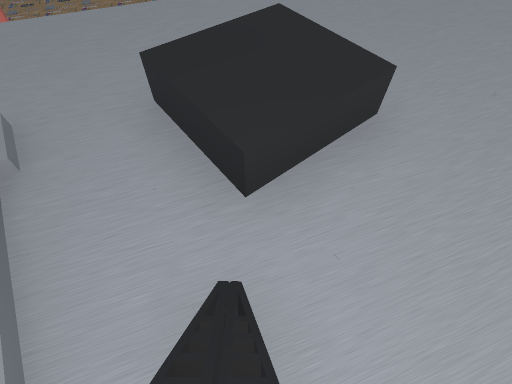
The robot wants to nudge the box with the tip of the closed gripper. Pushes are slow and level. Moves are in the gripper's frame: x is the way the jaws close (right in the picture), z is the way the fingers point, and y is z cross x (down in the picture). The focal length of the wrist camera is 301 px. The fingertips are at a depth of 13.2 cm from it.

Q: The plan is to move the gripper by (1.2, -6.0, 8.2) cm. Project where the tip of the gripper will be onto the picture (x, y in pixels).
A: (256, 134)

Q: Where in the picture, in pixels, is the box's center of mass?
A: (265, 84)

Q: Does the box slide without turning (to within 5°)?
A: Yes
